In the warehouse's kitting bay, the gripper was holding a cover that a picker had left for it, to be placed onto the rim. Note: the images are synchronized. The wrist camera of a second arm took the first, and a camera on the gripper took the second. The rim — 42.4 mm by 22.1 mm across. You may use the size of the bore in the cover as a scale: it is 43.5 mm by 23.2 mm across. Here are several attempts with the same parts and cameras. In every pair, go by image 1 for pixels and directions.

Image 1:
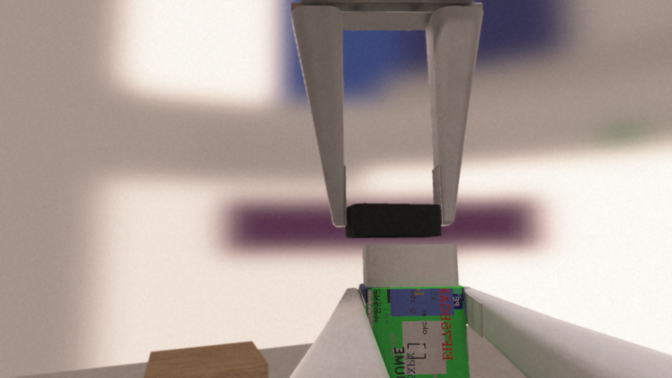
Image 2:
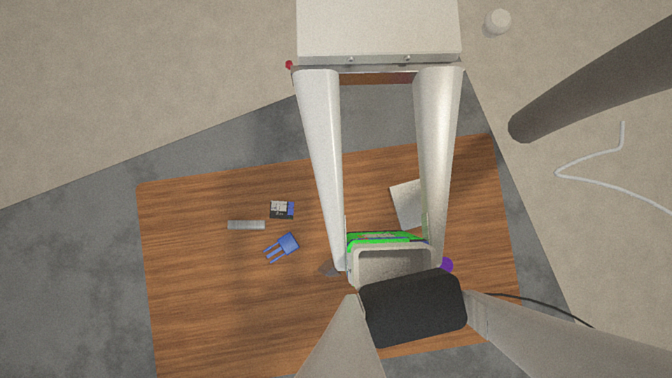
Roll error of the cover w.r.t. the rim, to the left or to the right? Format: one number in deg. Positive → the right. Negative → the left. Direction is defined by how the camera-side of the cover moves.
11
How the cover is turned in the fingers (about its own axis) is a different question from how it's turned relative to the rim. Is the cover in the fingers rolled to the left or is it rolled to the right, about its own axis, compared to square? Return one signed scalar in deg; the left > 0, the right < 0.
-11
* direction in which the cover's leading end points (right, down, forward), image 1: [0.01, 0.99, -0.16]

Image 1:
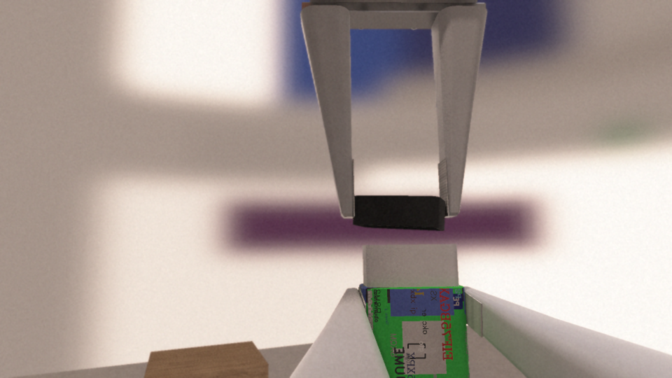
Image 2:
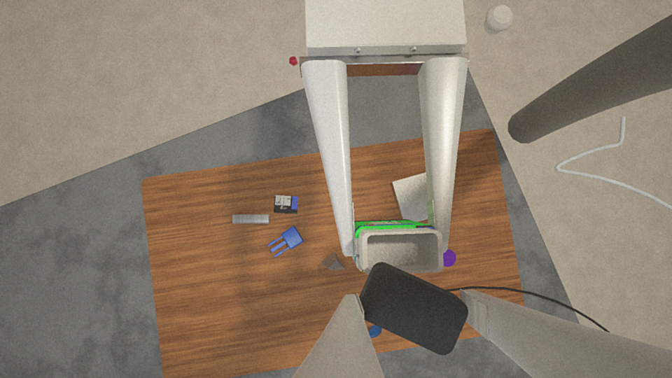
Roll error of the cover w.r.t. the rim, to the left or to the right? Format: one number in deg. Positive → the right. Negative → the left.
-26
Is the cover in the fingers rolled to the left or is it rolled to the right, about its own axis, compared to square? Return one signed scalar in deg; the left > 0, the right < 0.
26
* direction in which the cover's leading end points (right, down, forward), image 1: [-0.07, 0.99, -0.15]

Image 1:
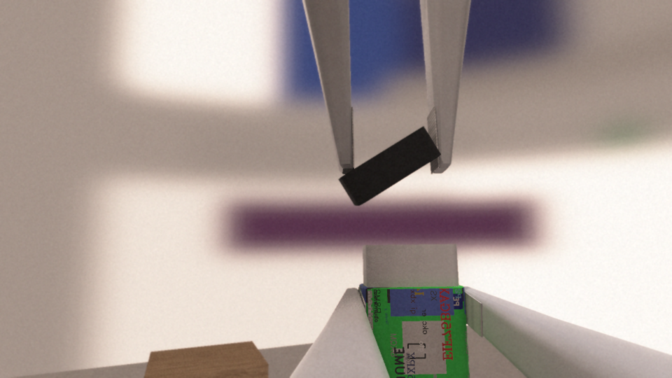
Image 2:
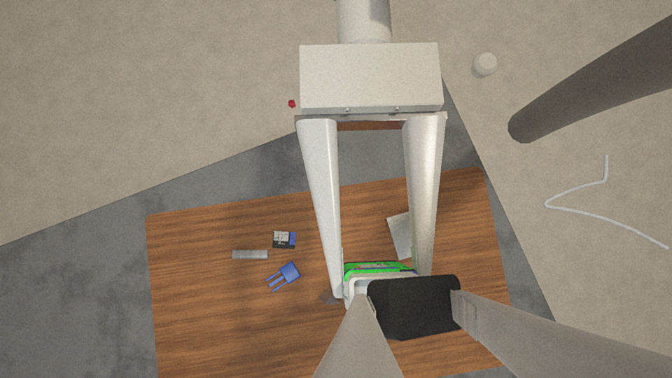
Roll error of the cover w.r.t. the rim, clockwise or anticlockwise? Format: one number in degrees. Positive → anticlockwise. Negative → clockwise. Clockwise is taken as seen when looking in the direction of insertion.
0
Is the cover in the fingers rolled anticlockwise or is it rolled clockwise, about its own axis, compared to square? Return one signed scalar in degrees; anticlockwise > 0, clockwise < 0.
2
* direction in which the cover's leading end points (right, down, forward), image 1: [0.53, 0.85, 0.00]

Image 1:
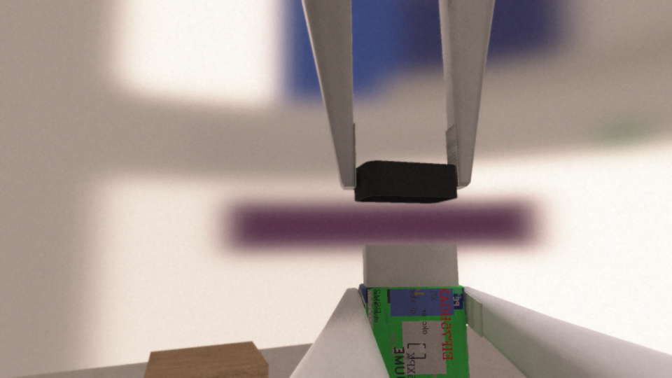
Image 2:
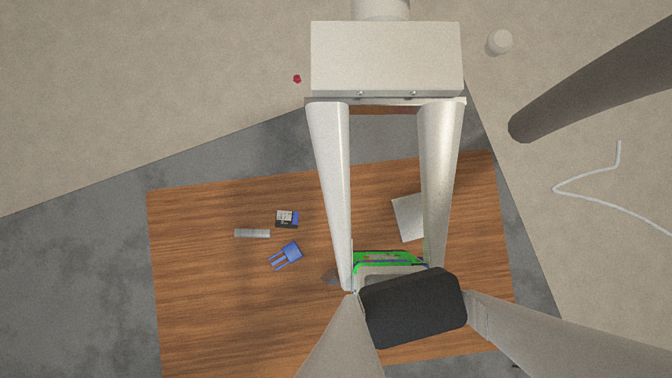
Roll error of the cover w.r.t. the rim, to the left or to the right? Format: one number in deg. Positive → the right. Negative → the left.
14
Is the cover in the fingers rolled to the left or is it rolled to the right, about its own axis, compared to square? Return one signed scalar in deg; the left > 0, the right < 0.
-13
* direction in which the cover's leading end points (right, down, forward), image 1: [0.01, 0.99, -0.16]

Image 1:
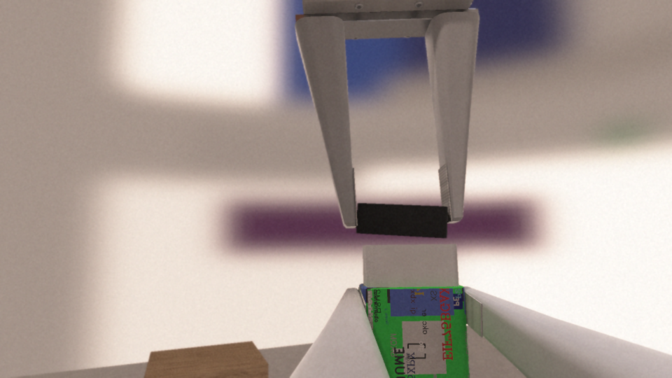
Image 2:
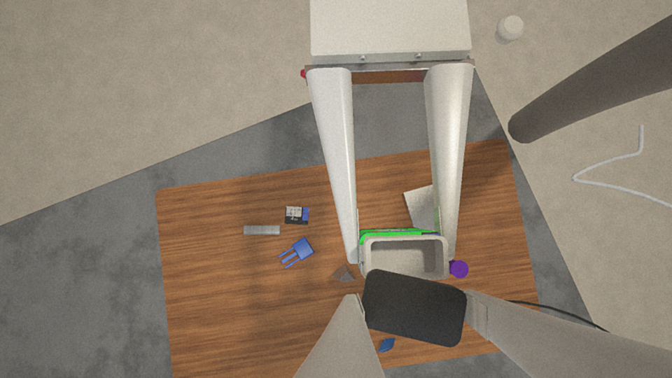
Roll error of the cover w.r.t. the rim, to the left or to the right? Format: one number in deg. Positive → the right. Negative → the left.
-14
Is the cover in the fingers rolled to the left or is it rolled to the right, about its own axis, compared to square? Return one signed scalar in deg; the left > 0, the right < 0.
14
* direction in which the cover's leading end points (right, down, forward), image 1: [-0.05, 0.99, -0.10]
